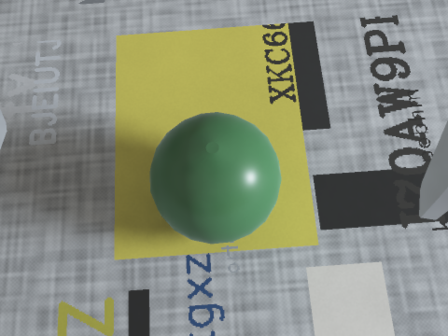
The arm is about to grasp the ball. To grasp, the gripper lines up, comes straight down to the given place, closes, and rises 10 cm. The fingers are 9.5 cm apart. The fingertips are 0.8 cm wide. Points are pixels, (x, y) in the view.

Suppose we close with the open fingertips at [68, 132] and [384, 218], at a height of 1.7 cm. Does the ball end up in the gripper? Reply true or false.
true
